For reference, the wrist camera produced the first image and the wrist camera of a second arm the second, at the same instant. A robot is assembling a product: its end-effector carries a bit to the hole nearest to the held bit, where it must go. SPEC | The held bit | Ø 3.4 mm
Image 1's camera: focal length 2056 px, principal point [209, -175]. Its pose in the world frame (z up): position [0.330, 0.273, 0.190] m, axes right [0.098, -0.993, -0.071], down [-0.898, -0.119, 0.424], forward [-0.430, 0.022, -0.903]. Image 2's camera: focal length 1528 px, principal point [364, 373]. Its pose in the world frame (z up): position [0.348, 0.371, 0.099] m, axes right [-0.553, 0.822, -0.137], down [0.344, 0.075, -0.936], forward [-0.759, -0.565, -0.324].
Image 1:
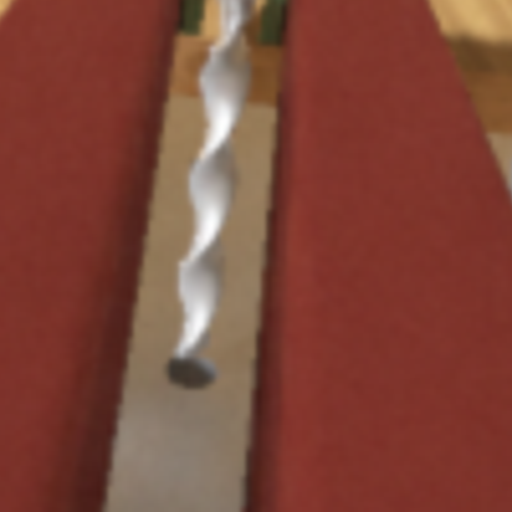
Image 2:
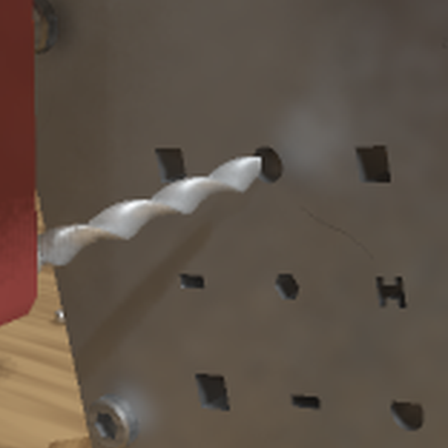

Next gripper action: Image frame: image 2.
It's lined up and straight, so slide it straight in.
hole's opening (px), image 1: [191, 371]
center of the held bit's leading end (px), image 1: [193, 346]
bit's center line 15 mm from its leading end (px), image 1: [213, 177]
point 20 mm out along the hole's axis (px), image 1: [218, 145]
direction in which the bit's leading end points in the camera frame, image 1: [-0.10, 0.90, 0.43]
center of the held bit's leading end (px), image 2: [253, 169]
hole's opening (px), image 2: [267, 165]
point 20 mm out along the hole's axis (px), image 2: [136, 216]
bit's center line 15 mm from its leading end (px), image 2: [155, 208]
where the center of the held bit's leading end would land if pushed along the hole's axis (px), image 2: [267, 164]
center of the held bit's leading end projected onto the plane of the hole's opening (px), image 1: [190, 372]

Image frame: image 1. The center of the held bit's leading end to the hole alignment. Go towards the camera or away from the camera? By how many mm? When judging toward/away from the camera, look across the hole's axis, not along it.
0.1 mm away
